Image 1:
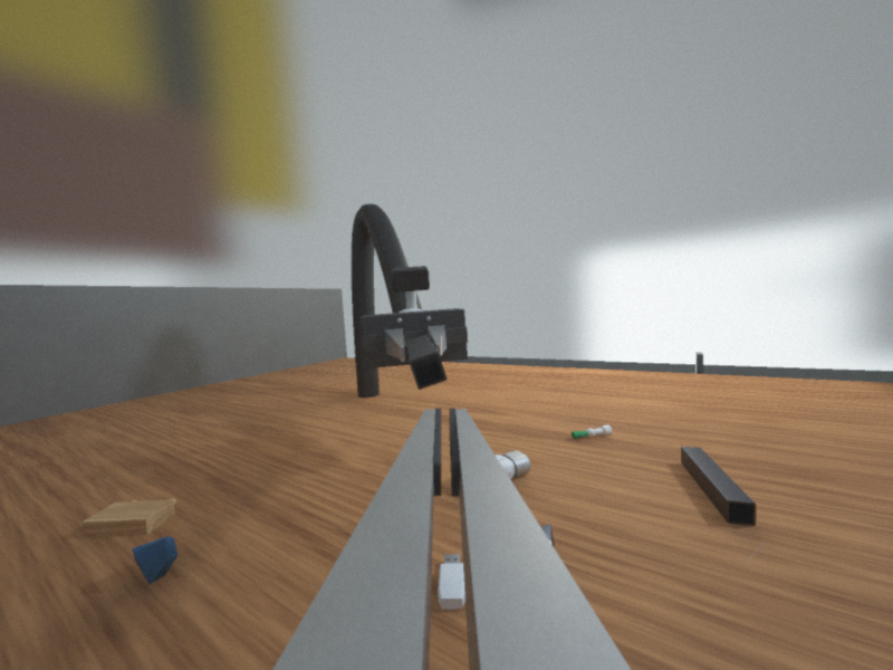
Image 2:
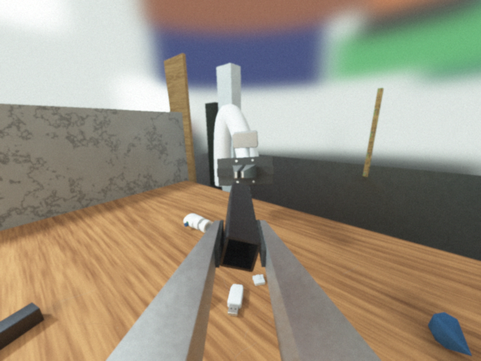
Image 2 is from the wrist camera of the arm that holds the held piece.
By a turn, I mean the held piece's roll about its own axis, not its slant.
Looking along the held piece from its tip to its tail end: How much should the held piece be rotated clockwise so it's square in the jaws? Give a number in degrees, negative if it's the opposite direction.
13.7

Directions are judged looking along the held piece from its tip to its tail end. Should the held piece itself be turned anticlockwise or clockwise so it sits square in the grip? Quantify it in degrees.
13.7° clockwise

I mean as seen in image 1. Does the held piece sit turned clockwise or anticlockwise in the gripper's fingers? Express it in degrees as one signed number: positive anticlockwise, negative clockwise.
13.7
